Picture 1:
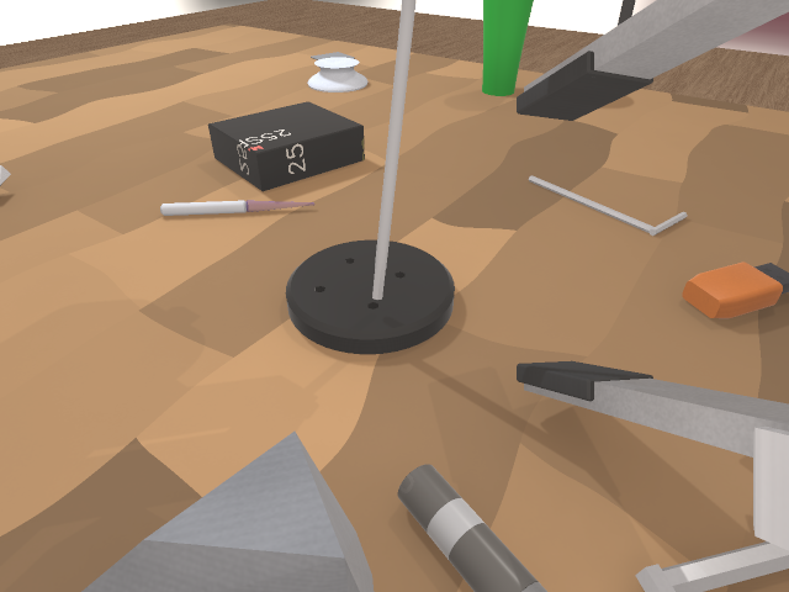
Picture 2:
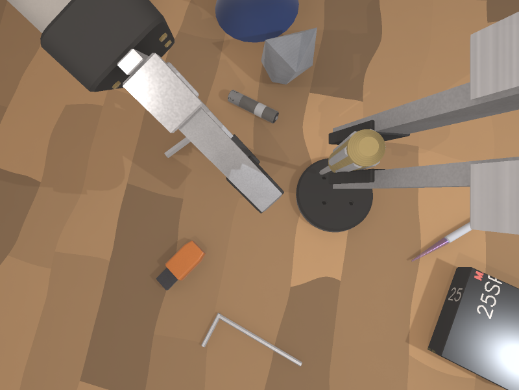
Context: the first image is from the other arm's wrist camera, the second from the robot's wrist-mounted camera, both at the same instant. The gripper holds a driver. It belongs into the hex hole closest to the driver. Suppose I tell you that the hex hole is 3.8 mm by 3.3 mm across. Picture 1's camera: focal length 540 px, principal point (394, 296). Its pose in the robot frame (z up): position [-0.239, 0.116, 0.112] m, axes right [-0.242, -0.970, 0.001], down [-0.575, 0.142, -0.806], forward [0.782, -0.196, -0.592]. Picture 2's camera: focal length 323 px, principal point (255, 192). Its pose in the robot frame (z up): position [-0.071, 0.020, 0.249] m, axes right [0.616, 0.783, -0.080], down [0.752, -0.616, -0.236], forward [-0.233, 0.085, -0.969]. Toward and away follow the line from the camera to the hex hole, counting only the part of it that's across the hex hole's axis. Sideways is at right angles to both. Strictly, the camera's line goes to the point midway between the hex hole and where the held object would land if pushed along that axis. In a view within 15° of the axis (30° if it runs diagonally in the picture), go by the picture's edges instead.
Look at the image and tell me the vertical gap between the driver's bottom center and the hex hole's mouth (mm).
5

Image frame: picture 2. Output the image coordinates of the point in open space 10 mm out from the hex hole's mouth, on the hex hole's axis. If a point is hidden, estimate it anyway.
(326, 173)

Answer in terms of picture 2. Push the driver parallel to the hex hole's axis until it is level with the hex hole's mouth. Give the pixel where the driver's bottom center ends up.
(320, 174)

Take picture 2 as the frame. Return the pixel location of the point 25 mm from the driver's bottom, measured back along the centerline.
(325, 170)

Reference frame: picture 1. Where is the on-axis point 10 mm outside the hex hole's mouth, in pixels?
(372, 279)

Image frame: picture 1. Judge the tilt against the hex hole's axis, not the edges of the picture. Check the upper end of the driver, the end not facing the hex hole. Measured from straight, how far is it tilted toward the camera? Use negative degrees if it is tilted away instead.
-12°

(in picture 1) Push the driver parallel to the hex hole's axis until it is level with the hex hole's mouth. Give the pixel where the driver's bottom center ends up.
(377, 311)

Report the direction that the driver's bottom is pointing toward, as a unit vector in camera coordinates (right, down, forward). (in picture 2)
[0.09, 0.00, 1.00]

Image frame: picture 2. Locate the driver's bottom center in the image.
(321, 172)

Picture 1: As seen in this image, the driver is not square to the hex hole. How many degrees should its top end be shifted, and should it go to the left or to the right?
7 degrees, to the left

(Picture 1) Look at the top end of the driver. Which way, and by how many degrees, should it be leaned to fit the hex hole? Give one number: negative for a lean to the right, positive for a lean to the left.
+7°

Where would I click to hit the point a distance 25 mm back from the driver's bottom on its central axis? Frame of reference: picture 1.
(385, 220)

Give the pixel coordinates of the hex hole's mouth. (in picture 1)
(373, 305)

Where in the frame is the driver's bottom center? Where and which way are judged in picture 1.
(377, 298)

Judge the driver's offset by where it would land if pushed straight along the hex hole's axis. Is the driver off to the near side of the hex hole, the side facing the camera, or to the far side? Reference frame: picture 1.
near

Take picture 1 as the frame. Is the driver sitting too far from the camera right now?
No

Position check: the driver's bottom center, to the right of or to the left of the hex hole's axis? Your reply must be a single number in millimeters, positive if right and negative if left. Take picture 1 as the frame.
1

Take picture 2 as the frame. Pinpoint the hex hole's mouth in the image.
(324, 177)

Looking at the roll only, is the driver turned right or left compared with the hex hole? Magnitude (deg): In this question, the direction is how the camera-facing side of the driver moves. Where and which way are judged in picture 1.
Hard to tell from this view: probably between 24° left and 20° right. A closer look or another angle would help.
